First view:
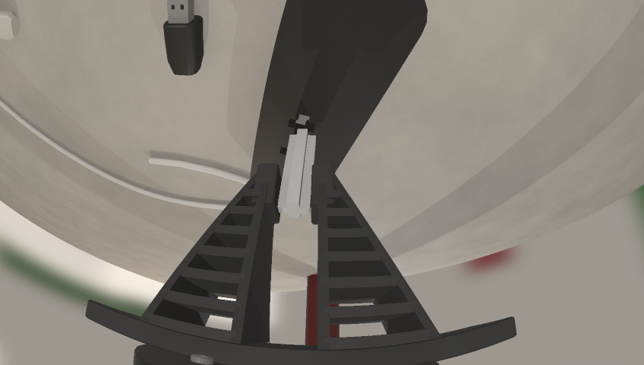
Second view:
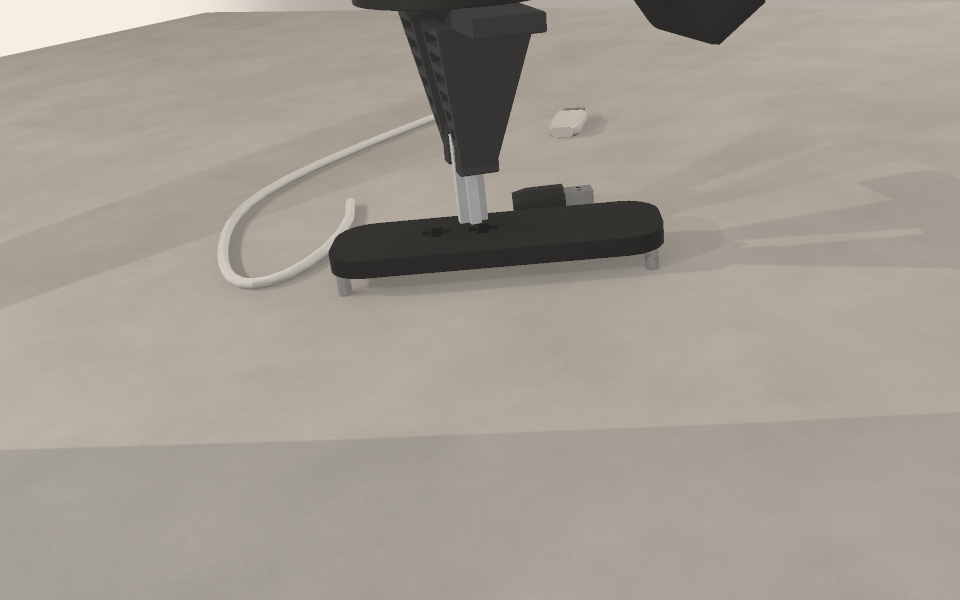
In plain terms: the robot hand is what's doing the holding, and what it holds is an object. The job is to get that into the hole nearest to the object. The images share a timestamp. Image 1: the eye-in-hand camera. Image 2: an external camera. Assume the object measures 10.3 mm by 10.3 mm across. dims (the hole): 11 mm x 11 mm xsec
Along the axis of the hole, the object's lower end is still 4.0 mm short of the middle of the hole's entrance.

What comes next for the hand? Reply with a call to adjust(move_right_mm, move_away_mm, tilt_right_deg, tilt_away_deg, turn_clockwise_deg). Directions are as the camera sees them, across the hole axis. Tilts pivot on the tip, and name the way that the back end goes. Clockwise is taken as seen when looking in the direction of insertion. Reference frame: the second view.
adjust(3.0, 1.3, 0, -2, 17)
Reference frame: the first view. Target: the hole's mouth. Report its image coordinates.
x=301, y=125
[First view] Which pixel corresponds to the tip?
x=303, y=138
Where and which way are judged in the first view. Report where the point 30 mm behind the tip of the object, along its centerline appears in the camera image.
x=294, y=204
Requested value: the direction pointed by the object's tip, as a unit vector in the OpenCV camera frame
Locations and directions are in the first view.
[0.05, -0.82, 0.57]
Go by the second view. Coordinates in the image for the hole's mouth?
x=482, y=228
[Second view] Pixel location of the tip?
x=473, y=220
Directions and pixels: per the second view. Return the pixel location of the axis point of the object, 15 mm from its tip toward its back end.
x=469, y=180
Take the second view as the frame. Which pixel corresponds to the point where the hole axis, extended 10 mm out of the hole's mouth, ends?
x=479, y=202
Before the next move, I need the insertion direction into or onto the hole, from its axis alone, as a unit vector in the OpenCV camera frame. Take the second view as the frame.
[0.11, 0.91, 0.40]
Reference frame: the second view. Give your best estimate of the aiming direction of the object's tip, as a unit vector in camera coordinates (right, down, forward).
[0.10, 0.93, 0.36]
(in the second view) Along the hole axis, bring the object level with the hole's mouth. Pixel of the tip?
x=474, y=230
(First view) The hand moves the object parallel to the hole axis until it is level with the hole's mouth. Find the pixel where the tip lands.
x=303, y=131
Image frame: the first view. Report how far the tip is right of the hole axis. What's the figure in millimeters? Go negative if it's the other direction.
+1.0
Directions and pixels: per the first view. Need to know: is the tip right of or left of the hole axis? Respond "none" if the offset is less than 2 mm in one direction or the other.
none
